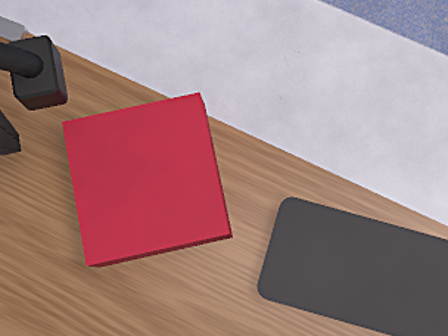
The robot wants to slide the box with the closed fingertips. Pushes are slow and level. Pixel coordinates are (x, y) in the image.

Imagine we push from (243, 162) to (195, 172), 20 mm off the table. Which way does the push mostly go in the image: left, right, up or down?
left

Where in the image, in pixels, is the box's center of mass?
(149, 180)

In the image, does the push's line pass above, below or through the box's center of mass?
Through it

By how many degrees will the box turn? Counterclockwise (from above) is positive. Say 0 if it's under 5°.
0
